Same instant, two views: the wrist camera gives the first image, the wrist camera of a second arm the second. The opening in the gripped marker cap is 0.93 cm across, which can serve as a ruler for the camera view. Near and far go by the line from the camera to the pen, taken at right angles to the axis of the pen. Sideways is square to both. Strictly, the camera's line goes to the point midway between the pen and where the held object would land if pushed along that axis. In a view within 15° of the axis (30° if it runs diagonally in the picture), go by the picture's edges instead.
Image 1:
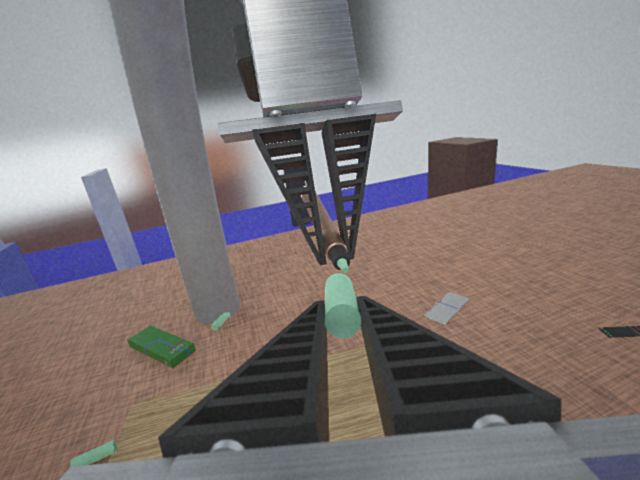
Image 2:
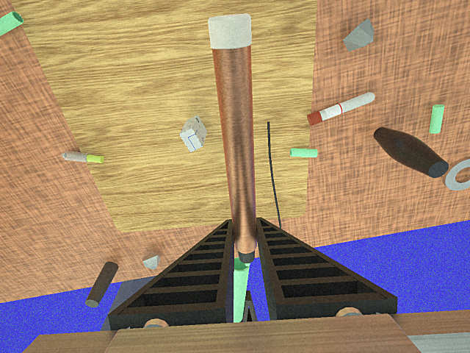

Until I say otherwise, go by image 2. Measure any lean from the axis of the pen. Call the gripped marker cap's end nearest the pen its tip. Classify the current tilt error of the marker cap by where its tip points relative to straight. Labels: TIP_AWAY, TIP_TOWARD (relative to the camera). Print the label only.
TIP_AWAY
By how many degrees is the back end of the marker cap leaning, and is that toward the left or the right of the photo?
10°, toward the left.
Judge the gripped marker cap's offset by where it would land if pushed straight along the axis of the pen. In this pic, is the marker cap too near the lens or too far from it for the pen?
Too far
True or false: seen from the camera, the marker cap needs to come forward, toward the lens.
True
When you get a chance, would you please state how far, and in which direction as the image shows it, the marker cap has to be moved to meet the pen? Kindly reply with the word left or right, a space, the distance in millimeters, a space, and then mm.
right 4.3 mm
